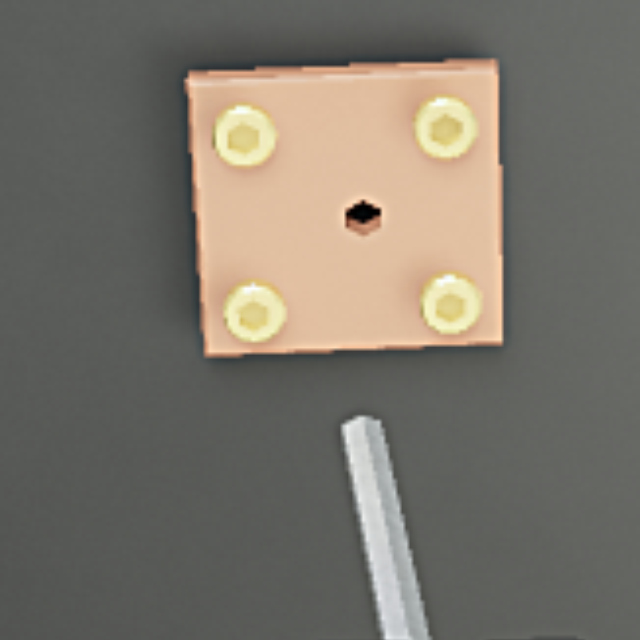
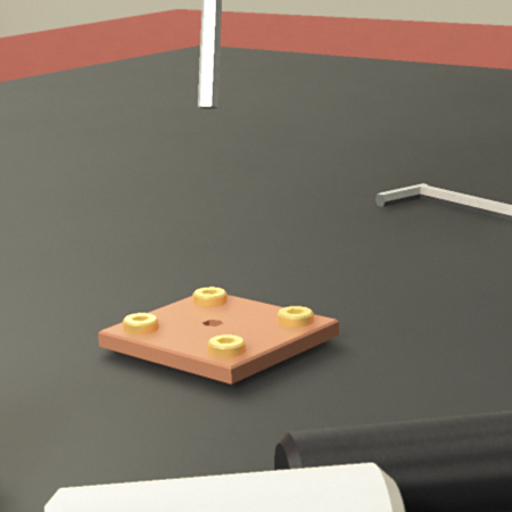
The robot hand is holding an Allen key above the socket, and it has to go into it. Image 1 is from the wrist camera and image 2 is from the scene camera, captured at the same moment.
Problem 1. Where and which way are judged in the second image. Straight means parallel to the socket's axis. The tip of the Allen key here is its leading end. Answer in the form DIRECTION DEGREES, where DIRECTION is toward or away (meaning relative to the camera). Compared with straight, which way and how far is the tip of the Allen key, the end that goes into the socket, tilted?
toward 18
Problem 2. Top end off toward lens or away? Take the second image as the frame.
away
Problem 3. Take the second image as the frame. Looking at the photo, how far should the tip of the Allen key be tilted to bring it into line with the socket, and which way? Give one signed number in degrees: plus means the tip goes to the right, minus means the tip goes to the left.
5°
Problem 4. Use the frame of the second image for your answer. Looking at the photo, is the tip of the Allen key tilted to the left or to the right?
To the left.
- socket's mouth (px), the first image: (363, 218)
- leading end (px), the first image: (360, 429)
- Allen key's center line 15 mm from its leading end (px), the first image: (393, 583)
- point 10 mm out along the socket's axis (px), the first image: (364, 262)
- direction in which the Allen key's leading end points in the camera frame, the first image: [-0.17, -0.50, 0.85]
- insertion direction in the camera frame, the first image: [-0.02, -0.24, 0.97]
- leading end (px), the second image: (207, 108)
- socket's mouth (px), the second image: (212, 323)
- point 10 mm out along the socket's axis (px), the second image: (210, 270)
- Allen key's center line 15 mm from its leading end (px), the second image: (211, 23)
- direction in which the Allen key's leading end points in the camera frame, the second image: [-0.05, 1.00, -0.07]
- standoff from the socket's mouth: 39.7 mm
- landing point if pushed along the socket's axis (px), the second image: (216, 323)
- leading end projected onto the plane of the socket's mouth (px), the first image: (357, 221)
